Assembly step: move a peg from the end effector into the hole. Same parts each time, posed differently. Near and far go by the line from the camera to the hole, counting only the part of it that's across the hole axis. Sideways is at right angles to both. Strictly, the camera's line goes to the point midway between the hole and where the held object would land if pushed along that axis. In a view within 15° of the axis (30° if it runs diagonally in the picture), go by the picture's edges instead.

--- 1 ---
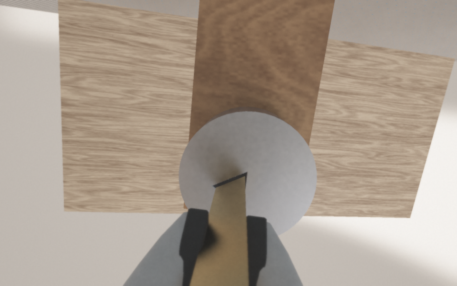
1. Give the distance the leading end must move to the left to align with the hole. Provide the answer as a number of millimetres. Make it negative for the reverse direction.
0
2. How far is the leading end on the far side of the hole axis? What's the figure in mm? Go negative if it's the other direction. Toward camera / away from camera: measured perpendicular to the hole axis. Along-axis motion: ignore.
0
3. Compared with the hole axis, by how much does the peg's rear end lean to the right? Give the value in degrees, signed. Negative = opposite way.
0.0
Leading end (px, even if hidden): (233, 189)
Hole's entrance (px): (234, 188)
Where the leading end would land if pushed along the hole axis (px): (234, 188)
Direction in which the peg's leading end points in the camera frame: [0.06, -0.19, 0.98]

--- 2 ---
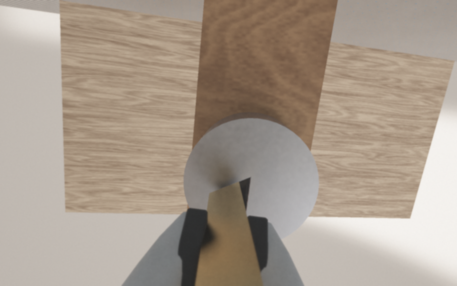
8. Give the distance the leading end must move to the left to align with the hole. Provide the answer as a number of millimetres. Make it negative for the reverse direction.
-4
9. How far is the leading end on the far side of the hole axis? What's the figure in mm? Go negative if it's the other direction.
0
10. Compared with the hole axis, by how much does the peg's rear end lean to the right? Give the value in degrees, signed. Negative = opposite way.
4.3
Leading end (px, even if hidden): (227, 195)
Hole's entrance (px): (237, 193)
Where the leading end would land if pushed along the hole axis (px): (227, 192)
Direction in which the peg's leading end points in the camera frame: [-0.03, -0.11, 0.99]

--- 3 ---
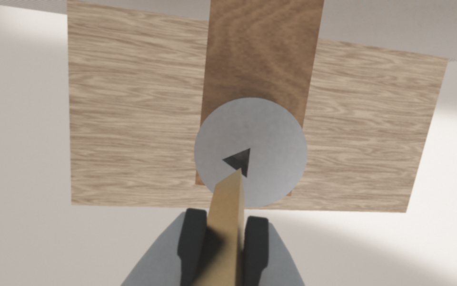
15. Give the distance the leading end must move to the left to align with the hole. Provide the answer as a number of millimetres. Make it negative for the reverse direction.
-2
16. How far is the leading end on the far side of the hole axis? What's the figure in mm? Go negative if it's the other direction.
2
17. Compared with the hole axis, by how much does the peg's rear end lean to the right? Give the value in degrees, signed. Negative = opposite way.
-0.7
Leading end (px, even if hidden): (233, 182)
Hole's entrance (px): (239, 161)
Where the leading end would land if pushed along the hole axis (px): (235, 164)
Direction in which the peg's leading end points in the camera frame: [0.07, -0.30, 0.95]

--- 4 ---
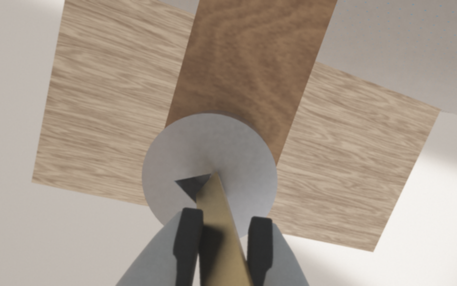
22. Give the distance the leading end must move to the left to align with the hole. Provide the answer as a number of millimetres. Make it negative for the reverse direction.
7
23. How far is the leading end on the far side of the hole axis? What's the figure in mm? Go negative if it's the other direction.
-4
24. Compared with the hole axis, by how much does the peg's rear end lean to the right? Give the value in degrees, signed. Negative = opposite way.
11.6
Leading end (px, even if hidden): (213, 187)
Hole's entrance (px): (195, 187)
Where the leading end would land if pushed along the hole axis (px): (213, 186)
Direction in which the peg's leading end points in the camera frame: [-0.15, -0.22, 0.97]

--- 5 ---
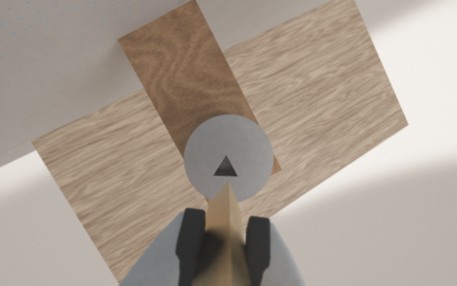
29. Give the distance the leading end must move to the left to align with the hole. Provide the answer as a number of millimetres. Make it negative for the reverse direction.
-2
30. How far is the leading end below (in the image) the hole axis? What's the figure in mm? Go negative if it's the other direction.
0
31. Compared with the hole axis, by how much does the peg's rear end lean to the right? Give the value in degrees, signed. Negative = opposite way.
-2.5
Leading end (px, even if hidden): (225, 197)
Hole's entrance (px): (225, 169)
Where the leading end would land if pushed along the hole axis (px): (222, 168)
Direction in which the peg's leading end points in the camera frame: [-0.01, -0.07, 1.00]

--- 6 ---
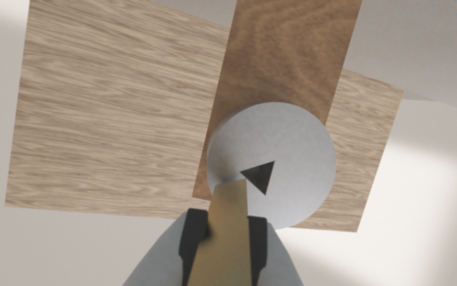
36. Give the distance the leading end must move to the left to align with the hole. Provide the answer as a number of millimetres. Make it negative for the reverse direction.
-13
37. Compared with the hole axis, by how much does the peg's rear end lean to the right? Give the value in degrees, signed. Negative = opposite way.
-8.3
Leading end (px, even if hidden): (232, 189)
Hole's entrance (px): (259, 176)
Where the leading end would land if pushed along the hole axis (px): (231, 186)
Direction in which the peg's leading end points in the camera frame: [0.06, -0.19, 0.98]

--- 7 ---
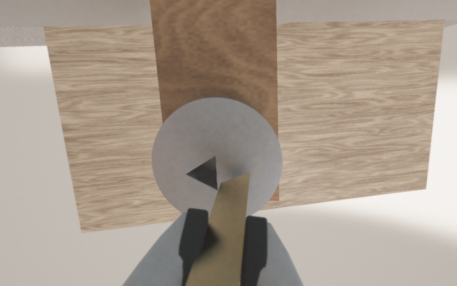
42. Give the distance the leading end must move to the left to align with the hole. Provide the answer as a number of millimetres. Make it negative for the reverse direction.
16
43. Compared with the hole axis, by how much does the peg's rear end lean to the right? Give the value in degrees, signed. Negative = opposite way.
-3.0
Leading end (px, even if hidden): (239, 184)
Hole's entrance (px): (205, 173)
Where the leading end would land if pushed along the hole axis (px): (239, 179)
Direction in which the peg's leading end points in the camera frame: [0.13, -0.27, 0.96]

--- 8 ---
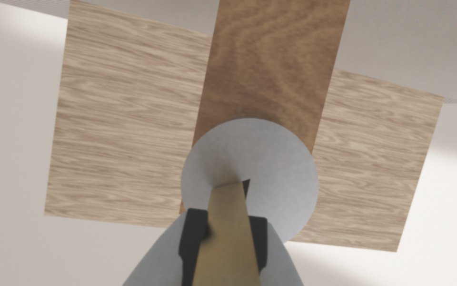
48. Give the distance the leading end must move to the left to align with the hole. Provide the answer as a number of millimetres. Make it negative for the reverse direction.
-3
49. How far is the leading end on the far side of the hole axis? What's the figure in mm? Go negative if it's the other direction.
0
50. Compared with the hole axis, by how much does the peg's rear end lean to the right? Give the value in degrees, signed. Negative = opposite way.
2.3
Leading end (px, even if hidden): (228, 193)
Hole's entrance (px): (235, 194)
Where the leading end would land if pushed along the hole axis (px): (229, 193)
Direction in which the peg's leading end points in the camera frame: [0.00, -0.13, 0.99]
